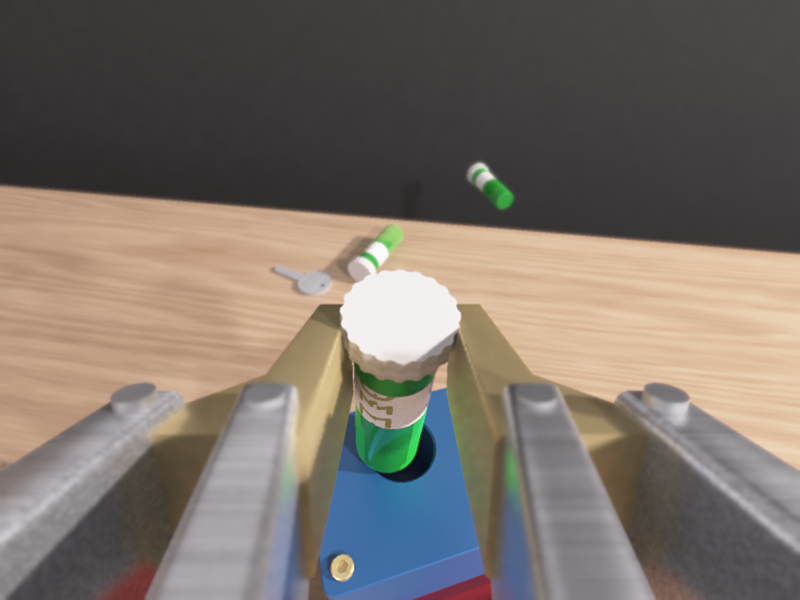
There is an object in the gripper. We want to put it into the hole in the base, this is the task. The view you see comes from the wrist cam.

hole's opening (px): (400, 447)
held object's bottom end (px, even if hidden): (386, 442)
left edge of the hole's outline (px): (367, 449)
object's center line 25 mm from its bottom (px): (391, 403)
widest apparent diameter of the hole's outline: 67 px
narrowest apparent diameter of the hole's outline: 63 px
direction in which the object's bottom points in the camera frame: [-0.07, 0.66, 0.75]
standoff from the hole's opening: 2.5 mm
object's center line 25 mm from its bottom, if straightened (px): (383, 396)
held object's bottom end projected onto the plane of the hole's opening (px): (387, 446)

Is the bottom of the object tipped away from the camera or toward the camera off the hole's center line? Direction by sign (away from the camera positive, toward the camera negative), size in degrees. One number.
5

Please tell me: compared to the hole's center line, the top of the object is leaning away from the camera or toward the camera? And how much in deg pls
5° toward

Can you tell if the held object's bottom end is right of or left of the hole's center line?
left

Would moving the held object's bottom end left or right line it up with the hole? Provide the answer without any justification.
right

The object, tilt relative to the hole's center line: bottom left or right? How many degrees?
4° left

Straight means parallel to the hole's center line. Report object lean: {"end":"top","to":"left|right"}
{"end":"top","to":"right"}
